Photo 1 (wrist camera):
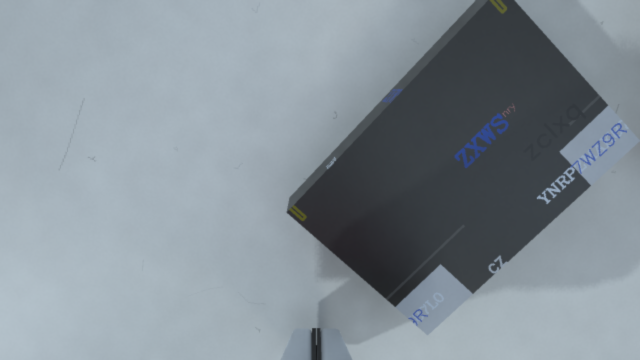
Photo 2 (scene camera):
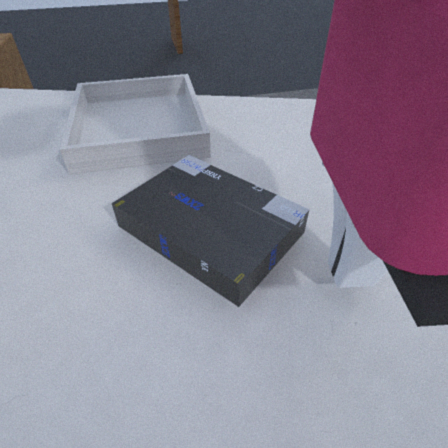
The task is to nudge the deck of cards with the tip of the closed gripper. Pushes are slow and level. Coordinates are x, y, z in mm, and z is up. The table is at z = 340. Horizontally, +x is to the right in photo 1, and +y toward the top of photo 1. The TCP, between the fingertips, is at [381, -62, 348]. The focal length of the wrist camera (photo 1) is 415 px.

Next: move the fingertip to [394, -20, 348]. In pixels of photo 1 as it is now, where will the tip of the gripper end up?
[358, 231]

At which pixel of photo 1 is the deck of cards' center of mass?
[451, 171]

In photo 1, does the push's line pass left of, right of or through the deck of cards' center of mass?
Left of it

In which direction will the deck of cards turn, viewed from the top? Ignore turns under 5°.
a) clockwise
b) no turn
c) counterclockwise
a

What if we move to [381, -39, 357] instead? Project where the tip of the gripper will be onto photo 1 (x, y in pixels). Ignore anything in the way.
[315, 302]
